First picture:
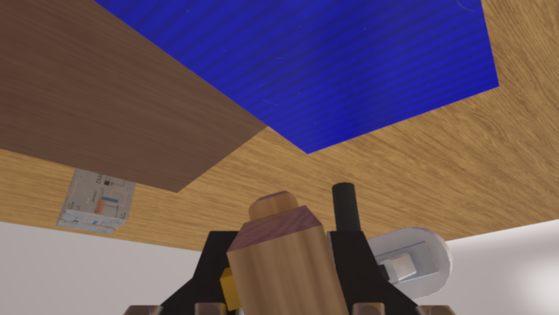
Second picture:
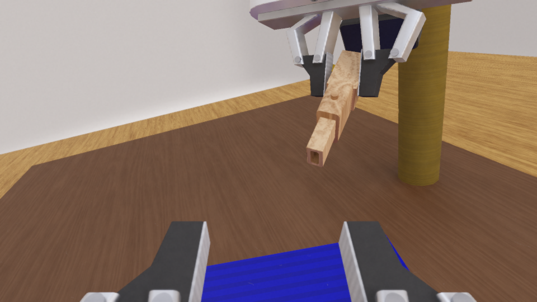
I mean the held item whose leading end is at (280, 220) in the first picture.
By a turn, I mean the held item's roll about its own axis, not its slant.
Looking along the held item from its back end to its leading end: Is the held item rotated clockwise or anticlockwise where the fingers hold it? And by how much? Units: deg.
anticlockwise, 16 degrees

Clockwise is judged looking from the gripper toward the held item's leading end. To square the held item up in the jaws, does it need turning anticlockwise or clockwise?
clockwise

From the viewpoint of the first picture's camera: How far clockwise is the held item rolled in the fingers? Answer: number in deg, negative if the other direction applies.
-16
